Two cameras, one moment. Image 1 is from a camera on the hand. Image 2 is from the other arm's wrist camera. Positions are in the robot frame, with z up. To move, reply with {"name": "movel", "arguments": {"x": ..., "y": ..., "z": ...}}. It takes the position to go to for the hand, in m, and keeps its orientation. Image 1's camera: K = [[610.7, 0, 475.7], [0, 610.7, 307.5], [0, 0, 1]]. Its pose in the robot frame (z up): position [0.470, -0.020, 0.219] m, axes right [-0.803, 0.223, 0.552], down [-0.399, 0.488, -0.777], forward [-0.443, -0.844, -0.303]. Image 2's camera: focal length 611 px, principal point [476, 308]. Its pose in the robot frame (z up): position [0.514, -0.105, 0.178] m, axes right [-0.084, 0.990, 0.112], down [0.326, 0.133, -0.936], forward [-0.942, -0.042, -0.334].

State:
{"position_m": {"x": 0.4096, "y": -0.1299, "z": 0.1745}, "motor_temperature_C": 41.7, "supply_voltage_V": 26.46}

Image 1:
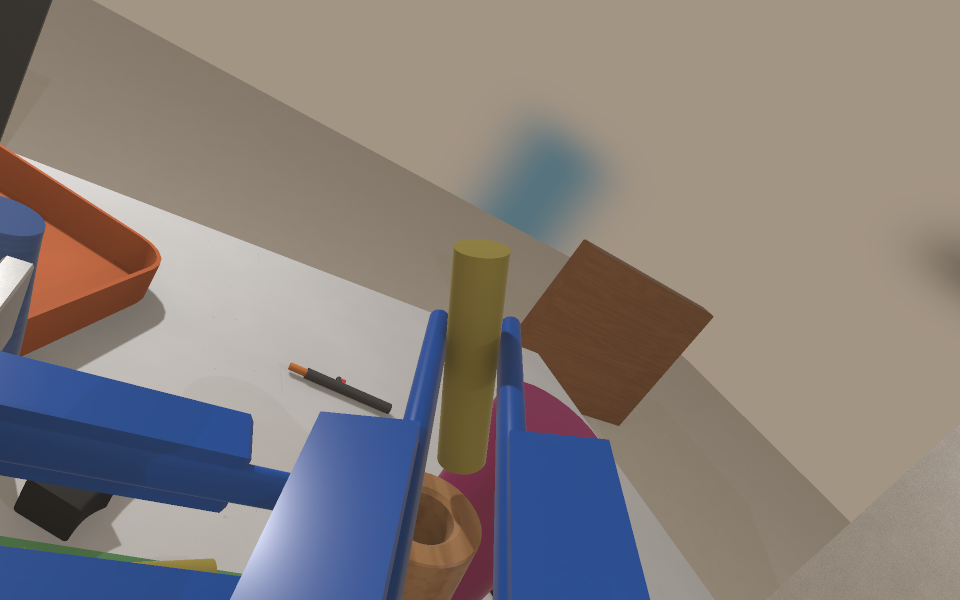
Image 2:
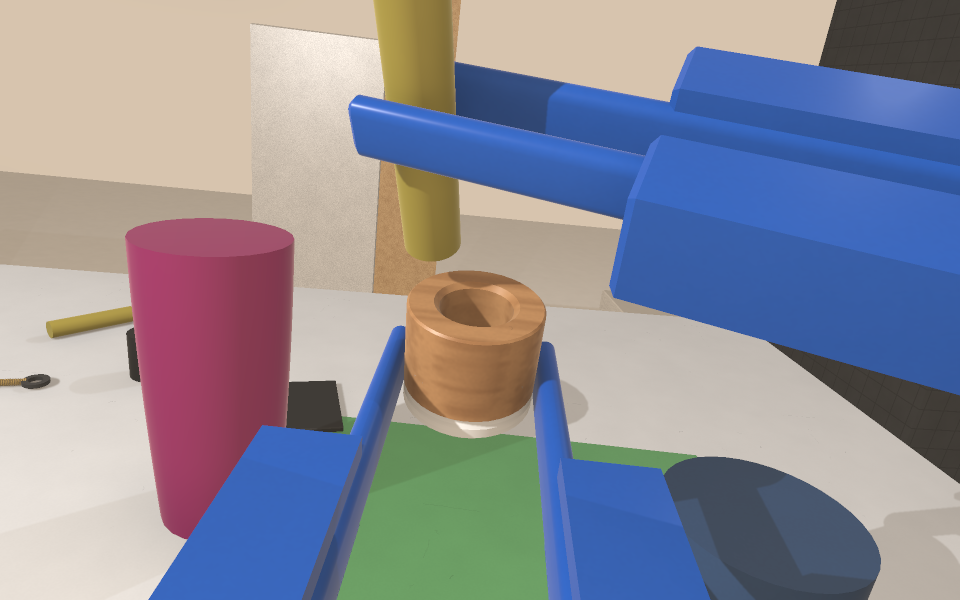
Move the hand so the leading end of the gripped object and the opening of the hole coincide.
{"name": "movel", "arguments": {"x": 0.4158, "y": -0.1196, "z": 0.1655}}
